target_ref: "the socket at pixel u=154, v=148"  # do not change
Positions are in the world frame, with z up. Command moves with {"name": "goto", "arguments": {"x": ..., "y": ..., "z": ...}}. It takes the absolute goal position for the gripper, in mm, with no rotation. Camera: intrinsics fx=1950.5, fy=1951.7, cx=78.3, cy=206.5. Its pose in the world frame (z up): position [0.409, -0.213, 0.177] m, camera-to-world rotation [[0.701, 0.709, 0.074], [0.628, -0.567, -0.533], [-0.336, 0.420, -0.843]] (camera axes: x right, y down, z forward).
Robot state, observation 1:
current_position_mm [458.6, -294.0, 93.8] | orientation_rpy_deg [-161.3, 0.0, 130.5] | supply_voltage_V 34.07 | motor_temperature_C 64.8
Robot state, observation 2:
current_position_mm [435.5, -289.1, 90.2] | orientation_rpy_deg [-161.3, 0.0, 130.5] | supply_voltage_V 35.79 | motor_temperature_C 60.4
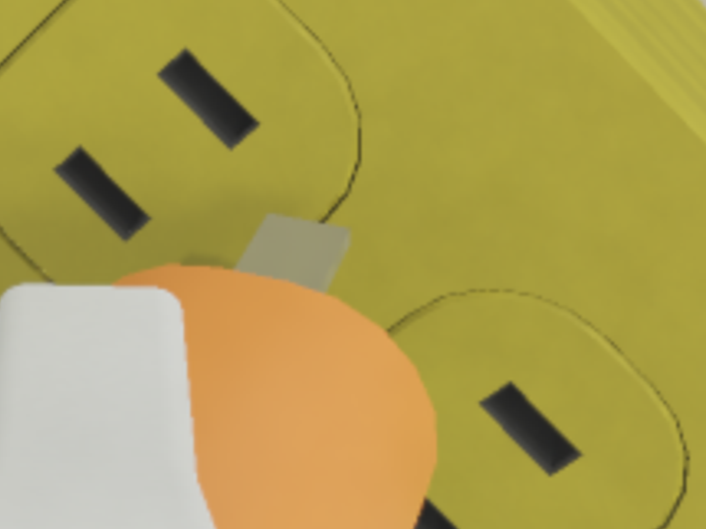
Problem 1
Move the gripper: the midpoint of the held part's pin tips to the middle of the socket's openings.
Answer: {"name": "goto", "arguments": {"x": 419.7, "y": -291.8, "z": 85.6}}
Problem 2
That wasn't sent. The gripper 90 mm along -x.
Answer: {"name": "goto", "arguments": {"x": 345.5, "y": -289.1, "z": 90.2}}
